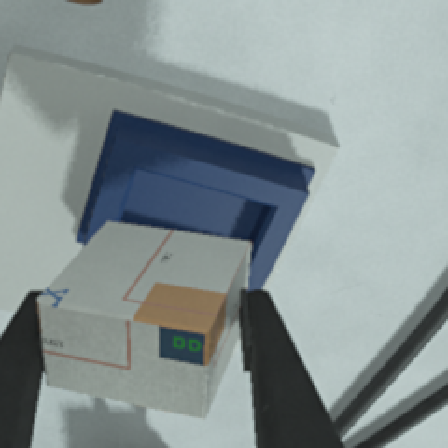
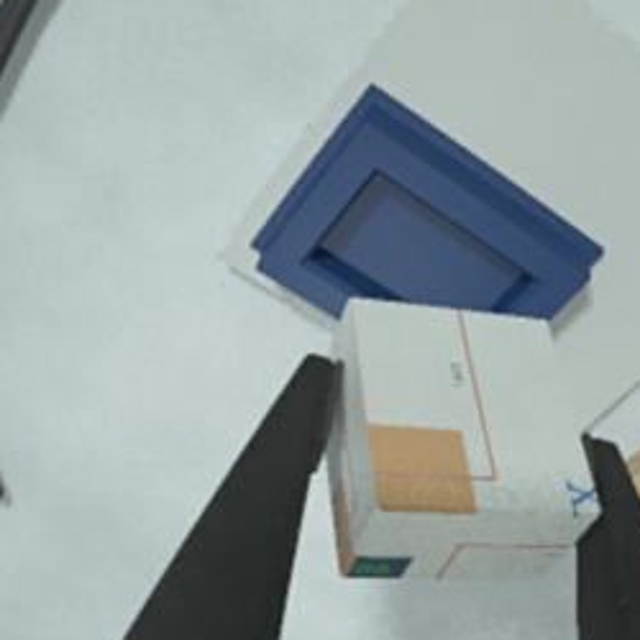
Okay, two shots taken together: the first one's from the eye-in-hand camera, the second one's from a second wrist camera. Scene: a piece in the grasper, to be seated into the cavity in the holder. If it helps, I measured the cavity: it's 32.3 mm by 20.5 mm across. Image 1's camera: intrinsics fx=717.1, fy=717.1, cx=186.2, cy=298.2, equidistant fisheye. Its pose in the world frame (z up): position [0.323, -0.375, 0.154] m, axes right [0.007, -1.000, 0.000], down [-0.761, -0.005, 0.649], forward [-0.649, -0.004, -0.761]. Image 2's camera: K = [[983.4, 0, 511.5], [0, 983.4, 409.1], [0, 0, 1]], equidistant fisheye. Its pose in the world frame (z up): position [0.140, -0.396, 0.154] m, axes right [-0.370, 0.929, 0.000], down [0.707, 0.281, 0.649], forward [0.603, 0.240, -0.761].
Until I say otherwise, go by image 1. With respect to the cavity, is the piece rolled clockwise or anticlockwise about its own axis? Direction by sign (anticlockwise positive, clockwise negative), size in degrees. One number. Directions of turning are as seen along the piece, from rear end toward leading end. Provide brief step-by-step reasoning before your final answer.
Across its leading end, its midline runs from (112, 260) to (245, 281)
Matched to the cavity, that would run from (114, 242) to (241, 299)
So it's rolled about 18° anticlockwise
=> +18
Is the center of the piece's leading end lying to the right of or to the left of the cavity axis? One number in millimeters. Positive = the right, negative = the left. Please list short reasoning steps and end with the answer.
Leading end at (177, 270), cavity at (191, 225)
Gap along the axis ≈ 17.9 mm
Pushed straight in, it lands at (178, 222)
Its miss has a component of 13.5 px to the left
Scale that way ≈ 4.3 px/mm
Offset = 13.5 / 4.3 = 3.1 mm
=> -3.1
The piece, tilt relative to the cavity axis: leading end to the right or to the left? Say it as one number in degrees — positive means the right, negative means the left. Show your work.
Leading end at (177, 270)
30 mm back along its center line: (129, 347)
If it were straight, that would be at (176, 372)
The difference has a component of 45.8 px to the left
At about 5.55 px/mm, that's 45.8 / 5.55 = 8.3 mm
Its rear end leans asin(8.3 / 30) = 16° that way, so its leading end points to the right
=> +16
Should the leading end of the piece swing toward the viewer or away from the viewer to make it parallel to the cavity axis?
Toward
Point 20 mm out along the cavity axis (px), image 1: (192, 279)
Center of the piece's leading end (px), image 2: (430, 347)
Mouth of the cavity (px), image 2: (421, 273)
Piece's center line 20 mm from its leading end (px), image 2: (451, 457)
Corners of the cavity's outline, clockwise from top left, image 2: (377, 176), (535, 284), (460, 359), (307, 263)
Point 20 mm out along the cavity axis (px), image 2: (411, 345)
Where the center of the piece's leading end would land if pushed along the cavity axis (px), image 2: (437, 283)
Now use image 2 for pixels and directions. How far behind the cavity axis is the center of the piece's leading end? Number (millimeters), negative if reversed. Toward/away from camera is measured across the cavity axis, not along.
+1.6
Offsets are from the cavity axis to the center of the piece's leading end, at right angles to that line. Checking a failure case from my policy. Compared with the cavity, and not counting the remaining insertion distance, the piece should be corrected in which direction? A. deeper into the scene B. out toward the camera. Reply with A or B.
B
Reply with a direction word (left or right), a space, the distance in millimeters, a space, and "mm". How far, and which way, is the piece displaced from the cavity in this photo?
right 2.9 mm
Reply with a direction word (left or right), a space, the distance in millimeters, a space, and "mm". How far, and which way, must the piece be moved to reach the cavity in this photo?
left 2.9 mm
